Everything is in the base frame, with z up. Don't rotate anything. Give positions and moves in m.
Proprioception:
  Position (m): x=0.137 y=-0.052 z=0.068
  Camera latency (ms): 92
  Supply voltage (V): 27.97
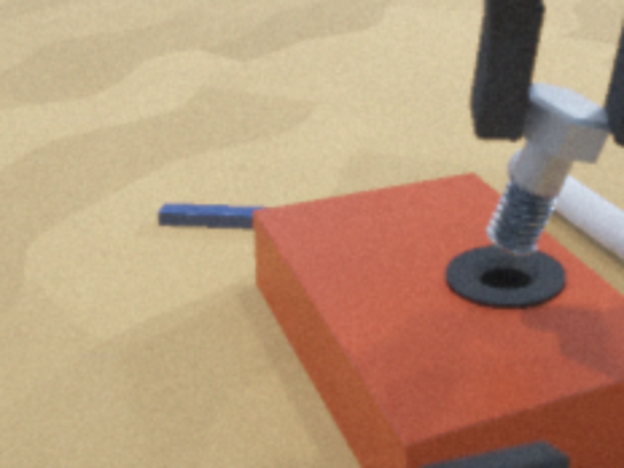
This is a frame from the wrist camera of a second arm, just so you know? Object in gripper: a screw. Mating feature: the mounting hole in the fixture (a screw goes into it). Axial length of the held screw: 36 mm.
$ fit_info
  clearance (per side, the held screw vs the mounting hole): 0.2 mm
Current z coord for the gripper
0.068
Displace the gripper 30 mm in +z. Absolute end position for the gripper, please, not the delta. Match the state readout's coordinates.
x=0.137 y=-0.052 z=0.098
